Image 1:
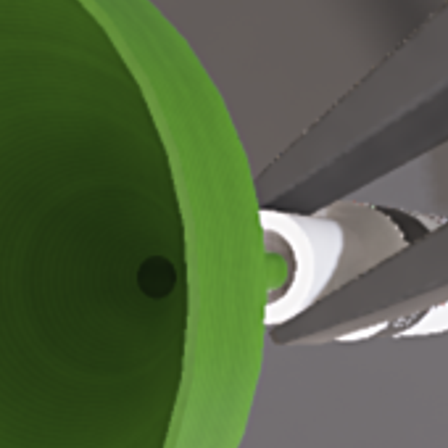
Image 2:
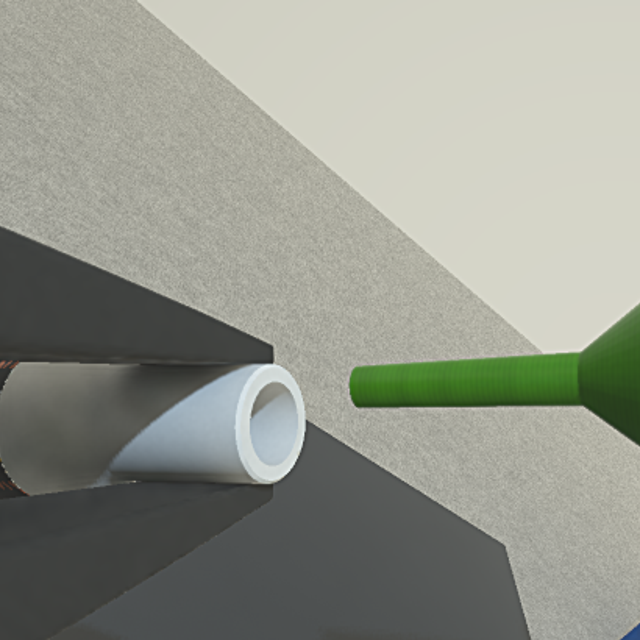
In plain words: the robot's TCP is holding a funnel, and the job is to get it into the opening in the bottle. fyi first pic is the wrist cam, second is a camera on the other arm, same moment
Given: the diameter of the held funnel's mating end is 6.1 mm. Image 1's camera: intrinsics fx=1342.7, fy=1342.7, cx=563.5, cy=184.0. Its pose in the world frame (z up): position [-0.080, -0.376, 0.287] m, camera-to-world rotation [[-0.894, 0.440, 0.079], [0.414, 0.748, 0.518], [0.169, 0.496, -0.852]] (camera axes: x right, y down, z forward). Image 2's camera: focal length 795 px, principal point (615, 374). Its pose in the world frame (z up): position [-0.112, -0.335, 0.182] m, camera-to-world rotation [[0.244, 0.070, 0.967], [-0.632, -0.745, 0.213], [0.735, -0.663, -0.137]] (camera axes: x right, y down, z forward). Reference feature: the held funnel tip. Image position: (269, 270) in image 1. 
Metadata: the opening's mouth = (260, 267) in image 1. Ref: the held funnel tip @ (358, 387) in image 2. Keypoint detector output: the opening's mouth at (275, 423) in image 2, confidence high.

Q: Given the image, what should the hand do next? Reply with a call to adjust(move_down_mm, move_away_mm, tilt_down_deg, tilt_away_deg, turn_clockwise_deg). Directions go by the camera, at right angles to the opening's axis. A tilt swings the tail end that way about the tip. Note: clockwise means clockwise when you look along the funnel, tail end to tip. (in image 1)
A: adjust(-0.4, 8.4, -2, 0, 0)
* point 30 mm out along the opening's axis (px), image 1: (141, 262)
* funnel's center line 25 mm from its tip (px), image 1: (163, 276)
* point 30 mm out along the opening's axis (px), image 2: (503, 425)
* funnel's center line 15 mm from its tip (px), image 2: (484, 382)
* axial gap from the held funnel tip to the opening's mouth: 14.7 mm
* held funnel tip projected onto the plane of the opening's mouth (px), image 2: (242, 386)
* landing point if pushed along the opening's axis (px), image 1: (318, 272)
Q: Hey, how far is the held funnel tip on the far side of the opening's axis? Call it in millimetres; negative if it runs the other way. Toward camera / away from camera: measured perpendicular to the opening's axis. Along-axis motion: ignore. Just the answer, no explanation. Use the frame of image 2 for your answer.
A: -7.0
